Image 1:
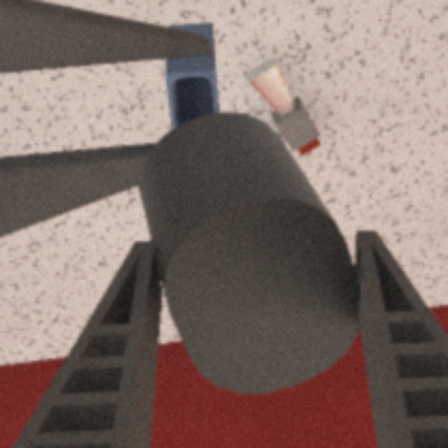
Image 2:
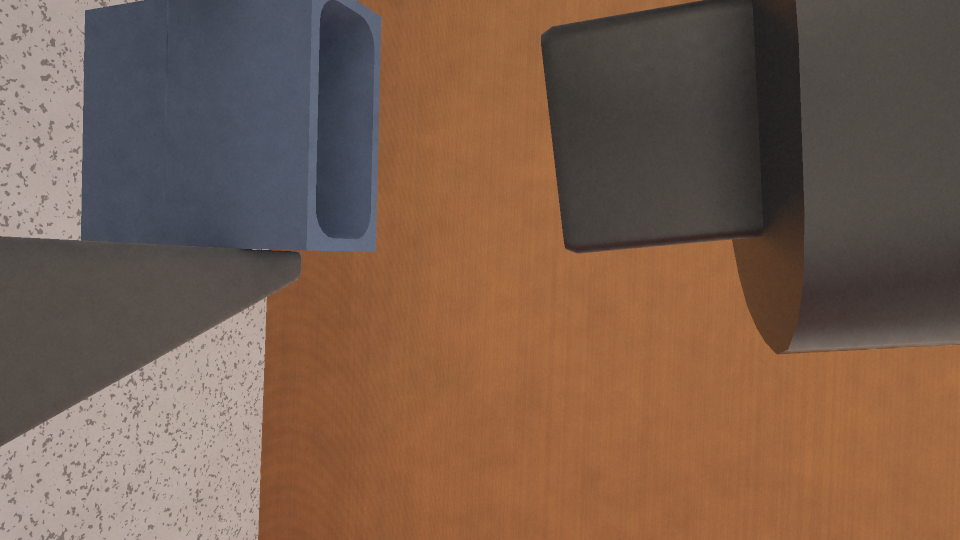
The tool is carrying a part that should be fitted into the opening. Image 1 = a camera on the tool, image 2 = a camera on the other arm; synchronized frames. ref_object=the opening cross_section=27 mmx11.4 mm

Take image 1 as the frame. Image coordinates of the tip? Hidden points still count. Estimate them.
[210, 170]

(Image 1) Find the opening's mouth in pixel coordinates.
[195, 119]

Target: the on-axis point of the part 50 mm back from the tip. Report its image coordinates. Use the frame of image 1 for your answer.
[248, 259]

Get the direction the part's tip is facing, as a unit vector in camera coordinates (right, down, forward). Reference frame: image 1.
[-0.22, -0.50, 0.84]

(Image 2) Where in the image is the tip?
[555, 143]

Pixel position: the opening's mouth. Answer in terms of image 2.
[347, 123]

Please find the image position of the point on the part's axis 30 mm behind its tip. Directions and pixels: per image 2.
[861, 103]

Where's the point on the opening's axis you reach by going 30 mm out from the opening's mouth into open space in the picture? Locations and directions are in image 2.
[601, 108]

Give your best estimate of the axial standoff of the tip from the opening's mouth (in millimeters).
24 mm

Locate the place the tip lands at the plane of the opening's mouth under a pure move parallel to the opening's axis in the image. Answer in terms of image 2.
[363, 151]

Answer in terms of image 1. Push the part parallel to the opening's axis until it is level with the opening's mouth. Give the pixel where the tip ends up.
[208, 127]

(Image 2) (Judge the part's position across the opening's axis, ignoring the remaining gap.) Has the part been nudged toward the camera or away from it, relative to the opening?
Away from it

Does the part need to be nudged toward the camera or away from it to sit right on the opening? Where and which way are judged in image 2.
Toward it

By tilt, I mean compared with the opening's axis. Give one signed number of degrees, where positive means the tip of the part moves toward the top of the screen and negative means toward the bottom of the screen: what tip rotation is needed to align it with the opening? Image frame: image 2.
5

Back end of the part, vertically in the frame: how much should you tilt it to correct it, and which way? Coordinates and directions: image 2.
5°, down

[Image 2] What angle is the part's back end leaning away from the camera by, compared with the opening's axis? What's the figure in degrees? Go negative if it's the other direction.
10

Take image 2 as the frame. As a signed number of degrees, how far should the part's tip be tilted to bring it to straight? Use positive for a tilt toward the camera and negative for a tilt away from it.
-10°

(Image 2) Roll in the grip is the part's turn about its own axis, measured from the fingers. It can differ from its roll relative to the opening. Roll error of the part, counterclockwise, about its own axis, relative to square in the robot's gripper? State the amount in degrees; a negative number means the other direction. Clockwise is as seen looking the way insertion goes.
15

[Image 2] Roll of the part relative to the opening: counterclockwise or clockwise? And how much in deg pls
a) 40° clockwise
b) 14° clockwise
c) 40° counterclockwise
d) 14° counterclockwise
d

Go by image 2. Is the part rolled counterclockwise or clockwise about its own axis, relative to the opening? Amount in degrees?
counterclockwise, 14°
